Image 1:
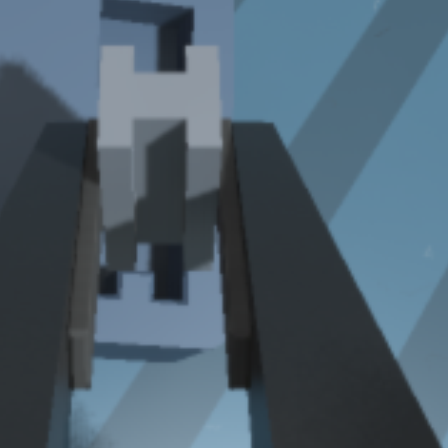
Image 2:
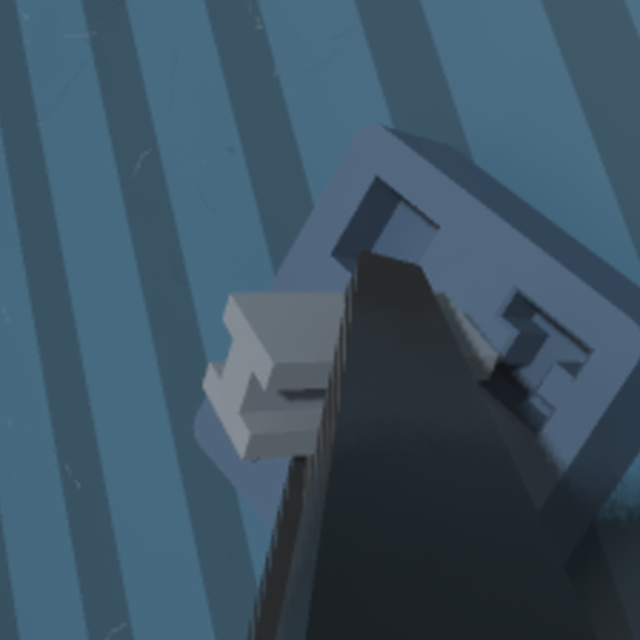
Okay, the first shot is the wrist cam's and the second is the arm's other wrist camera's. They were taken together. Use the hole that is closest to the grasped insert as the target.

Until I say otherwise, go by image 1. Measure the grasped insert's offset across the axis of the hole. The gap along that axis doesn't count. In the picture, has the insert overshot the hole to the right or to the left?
It has overshot to the left.
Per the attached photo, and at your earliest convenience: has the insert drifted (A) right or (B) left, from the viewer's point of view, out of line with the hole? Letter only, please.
B
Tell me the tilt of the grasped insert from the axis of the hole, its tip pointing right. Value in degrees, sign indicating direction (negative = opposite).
14
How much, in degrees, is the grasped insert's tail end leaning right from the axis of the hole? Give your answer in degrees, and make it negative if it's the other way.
-14
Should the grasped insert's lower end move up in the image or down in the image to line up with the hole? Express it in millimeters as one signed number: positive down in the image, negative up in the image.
0.0
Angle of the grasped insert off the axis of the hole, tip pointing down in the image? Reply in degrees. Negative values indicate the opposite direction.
15
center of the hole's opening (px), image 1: [137, 246]
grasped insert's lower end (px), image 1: [159, 222]
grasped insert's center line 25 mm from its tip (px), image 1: [159, 118]
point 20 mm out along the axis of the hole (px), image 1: [176, 217]
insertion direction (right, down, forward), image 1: [-0.26, 0.39, 0.88]
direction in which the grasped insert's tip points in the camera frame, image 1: [0.00, 0.63, 0.78]
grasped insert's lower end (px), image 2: [453, 366]
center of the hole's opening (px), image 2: [524, 361]
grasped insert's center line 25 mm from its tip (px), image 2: [274, 373]
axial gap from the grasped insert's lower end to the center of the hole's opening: 16.3 mm
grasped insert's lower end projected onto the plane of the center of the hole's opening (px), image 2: [519, 369]
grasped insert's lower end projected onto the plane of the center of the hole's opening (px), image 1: [129, 245]
